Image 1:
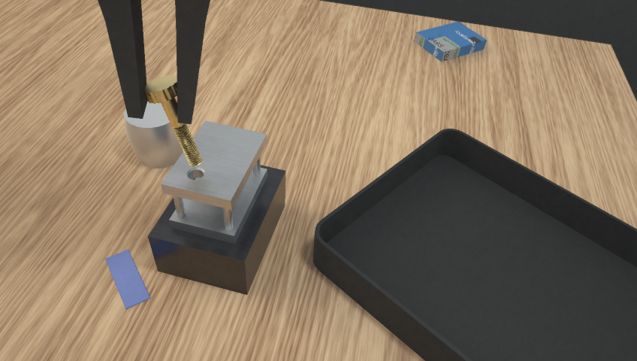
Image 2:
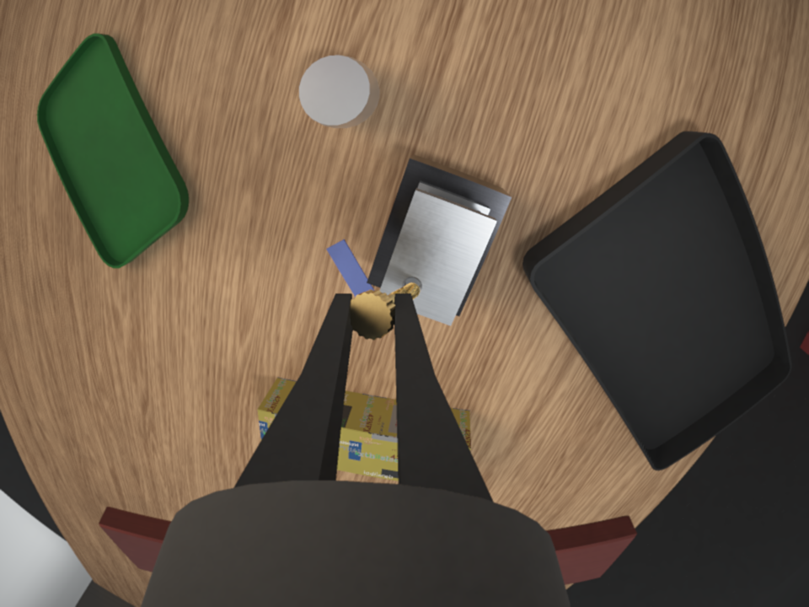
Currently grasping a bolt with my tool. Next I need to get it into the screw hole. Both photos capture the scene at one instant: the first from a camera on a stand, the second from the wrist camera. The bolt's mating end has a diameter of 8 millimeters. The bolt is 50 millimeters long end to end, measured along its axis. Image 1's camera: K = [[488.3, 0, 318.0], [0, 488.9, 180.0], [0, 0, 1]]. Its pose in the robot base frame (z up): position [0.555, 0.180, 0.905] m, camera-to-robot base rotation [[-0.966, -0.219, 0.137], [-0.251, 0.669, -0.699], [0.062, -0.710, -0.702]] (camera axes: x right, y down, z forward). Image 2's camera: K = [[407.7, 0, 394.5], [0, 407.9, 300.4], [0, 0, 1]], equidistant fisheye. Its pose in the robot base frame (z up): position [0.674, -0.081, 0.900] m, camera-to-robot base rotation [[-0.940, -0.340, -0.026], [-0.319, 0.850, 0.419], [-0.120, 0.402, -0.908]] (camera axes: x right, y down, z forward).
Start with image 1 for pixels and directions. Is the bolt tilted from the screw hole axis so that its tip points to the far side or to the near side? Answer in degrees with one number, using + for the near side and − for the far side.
12
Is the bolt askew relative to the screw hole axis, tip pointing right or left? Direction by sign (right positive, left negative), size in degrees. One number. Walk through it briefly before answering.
Tip at (196, 162)
50 mm back along its center line: (160, 84)
If it were straight, that would be at (184, 89)
The difference has a component of 23.4 px left
At about 2.05 px/mm, that's 23.4 / 2.05 = 11.4 mm
Its tail end leans asin(11.4 / 50) = 13° that way, so its tip points right
Answer: 13
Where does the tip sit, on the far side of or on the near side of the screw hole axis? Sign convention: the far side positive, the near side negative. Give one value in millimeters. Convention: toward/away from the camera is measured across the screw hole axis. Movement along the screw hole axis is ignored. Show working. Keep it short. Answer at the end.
Image 1: tip at (196, 162), screw hole at (195, 173)
Image 2: tip at (412, 290), screw hole at (412, 286)
Let g be the gap along the axis, d the offset away from image 1's camera, and s the offset to the right in image 1
s ≈ 1.1 mm
In image 1 it looks 5.9 mm out along the axis: 0.73 g + 0.69 d = 5.9
In image 2 it looks 1.9 mm out along the axis: 0.38 g - 0.86 d - 0.35 s = 1.9
Solving: g = 7.5 mm, d = 0.6 mm
Answer: 0.6
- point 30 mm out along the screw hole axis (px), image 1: (189, 133)
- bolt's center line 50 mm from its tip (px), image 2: (369, 316)
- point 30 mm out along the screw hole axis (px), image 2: (406, 310)
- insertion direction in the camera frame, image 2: [0.12, -0.40, 0.91]
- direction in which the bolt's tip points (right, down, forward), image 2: [0.38, -0.23, 0.90]
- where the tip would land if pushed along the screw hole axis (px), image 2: (414, 284)
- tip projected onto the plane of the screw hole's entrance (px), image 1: (197, 172)
